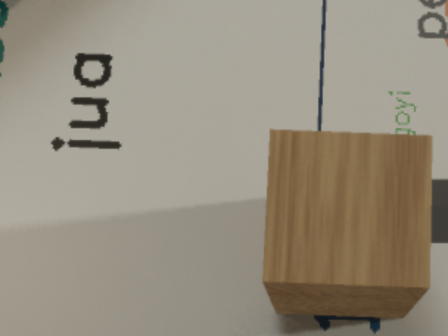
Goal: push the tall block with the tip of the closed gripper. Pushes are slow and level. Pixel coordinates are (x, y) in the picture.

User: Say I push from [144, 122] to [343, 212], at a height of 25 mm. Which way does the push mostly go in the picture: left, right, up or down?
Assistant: right

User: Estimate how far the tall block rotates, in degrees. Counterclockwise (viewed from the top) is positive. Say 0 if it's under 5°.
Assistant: -52
